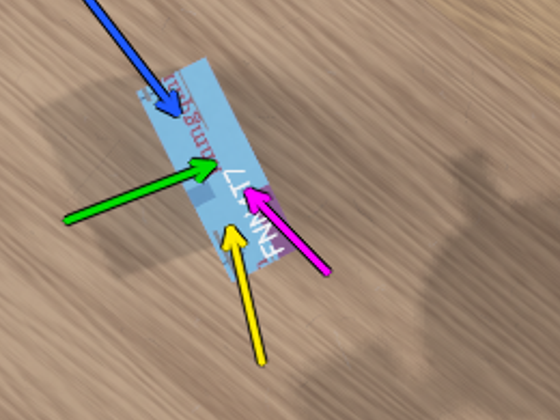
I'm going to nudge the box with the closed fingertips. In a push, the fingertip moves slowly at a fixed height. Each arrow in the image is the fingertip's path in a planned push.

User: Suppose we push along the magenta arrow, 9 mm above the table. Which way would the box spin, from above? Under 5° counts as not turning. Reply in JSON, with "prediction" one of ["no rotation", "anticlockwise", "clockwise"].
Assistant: {"prediction": "no rotation"}
